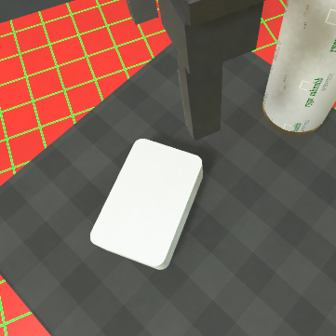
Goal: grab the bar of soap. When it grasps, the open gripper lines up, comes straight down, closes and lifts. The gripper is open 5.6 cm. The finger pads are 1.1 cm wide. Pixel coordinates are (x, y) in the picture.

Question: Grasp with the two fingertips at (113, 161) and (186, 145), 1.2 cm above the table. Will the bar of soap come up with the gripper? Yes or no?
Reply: No
